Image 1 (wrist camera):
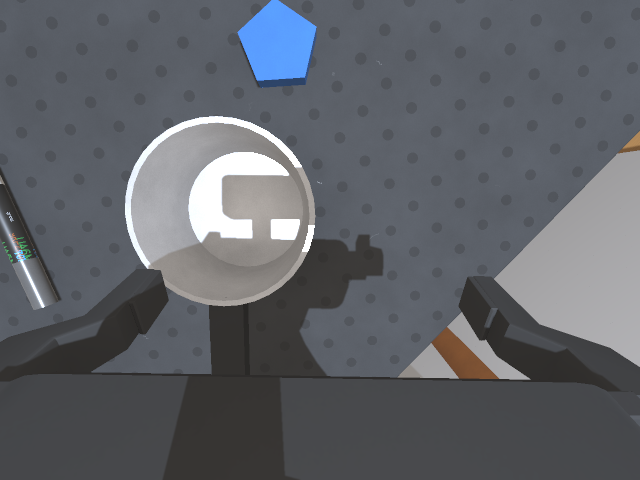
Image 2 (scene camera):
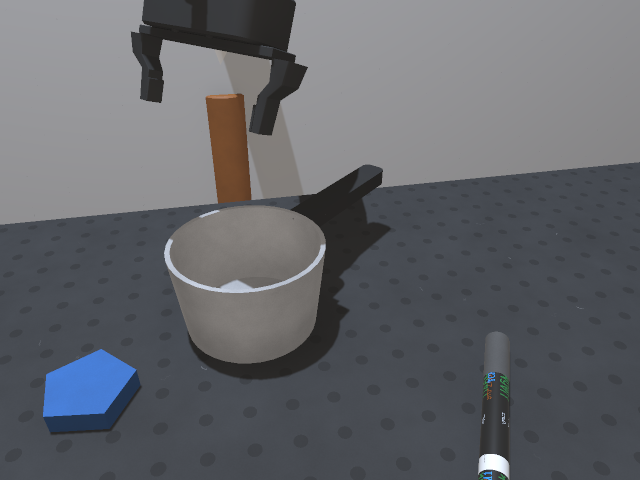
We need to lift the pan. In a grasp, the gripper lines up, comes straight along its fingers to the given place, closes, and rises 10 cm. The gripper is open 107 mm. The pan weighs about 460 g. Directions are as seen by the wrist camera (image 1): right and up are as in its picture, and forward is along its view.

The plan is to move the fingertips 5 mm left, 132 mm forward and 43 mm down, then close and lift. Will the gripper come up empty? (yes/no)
yes
